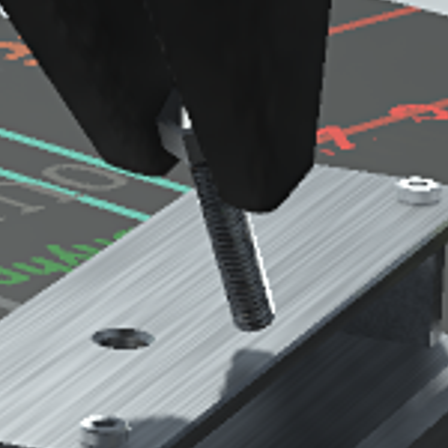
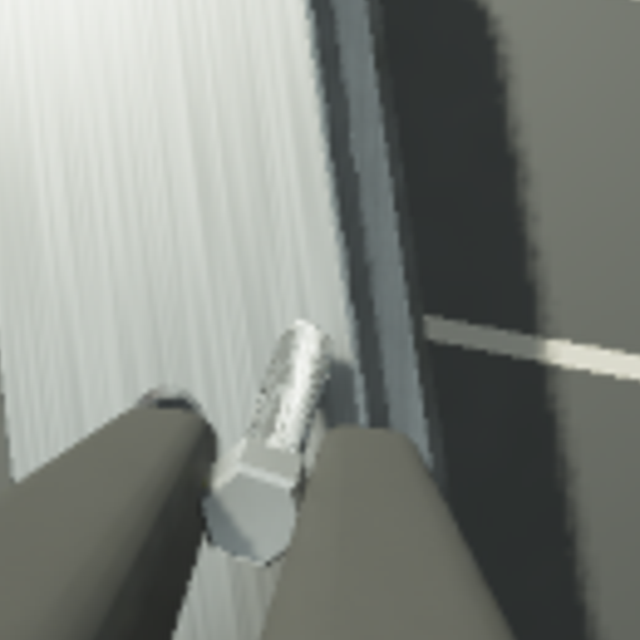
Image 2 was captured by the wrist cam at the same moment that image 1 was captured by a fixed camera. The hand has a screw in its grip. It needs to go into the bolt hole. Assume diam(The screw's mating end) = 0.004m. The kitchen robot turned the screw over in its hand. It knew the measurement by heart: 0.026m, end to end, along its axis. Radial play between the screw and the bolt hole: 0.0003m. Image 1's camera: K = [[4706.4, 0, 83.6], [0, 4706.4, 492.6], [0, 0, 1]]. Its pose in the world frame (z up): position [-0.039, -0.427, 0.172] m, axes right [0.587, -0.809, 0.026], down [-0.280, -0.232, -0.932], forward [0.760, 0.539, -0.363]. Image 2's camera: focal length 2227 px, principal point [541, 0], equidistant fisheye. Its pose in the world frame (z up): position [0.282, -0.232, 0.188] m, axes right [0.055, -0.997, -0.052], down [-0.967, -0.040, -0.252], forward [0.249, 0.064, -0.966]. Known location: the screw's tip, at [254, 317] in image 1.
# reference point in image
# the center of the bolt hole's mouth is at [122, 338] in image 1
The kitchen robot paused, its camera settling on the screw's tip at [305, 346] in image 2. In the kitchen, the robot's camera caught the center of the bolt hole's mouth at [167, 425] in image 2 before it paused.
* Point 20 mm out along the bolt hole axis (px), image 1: [129, 125]
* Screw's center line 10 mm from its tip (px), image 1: [232, 238]
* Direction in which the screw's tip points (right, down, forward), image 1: [0.22, 0.67, 0.71]
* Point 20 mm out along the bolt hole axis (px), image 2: [99, 404]
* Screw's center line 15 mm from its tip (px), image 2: [277, 437]
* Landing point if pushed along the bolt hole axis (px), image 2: [311, 349]
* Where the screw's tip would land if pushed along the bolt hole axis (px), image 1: [253, 345]
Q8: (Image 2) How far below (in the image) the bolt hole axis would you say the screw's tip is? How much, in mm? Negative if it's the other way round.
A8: -5.6
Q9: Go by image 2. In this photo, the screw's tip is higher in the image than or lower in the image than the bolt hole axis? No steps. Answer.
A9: Higher
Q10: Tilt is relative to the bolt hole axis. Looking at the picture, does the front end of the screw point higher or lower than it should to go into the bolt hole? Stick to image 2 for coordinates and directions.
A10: higher
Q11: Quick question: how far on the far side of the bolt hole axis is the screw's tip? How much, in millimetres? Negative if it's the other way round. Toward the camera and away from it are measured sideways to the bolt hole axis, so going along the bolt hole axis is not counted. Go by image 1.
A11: -0.5
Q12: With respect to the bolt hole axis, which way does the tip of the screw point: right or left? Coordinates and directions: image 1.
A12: Right
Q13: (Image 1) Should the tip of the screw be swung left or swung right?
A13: It should be swung left.
